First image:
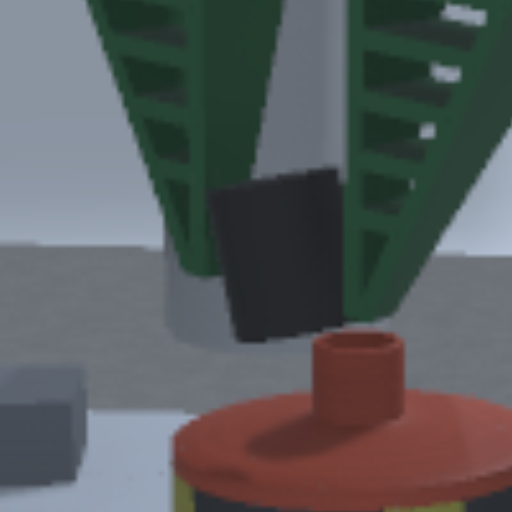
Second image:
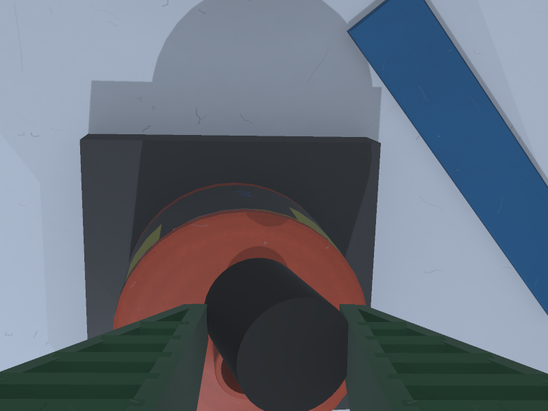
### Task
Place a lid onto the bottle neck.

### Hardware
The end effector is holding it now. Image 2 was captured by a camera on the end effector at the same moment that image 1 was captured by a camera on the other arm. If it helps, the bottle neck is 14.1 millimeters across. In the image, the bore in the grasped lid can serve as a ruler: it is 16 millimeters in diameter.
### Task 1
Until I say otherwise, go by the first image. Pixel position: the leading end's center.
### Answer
[301, 328]
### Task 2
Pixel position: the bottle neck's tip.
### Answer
[358, 340]
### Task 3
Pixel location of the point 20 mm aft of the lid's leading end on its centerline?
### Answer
[275, 194]
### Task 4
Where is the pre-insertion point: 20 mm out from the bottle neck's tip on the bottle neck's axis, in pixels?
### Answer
[356, 211]
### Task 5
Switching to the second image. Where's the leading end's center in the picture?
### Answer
[254, 307]
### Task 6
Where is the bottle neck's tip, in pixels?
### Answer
[249, 368]
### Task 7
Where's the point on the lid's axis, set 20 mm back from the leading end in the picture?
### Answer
[291, 351]
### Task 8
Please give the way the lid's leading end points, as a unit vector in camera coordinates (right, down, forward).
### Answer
[-0.33, -0.20, 0.92]
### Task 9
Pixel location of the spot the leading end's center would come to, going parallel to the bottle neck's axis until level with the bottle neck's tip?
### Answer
[251, 298]
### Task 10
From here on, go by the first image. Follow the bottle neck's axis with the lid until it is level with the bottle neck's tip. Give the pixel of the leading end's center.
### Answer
[302, 360]
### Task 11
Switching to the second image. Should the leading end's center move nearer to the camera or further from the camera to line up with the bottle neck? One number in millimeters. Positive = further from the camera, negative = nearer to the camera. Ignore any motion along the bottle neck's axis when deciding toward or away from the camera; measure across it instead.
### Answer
14.3
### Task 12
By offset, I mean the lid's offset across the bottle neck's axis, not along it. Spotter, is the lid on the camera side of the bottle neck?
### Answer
Yes
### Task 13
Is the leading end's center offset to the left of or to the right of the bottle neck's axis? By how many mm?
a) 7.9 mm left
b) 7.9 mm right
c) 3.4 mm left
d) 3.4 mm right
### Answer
d
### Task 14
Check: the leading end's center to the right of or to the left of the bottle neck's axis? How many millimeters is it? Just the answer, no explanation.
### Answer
right, 3.4 mm
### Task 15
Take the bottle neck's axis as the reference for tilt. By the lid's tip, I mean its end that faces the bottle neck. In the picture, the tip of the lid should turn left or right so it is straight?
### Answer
right
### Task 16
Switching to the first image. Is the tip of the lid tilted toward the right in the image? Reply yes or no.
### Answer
yes
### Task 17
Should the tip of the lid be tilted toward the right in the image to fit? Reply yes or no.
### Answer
no
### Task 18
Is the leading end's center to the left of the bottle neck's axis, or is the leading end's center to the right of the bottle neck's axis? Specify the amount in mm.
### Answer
left, 8.3 mm
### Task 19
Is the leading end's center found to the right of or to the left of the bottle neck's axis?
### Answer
left
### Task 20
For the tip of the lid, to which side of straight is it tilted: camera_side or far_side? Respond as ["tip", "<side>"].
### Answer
["tip", "camera_side"]
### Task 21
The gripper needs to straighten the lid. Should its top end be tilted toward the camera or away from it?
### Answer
toward
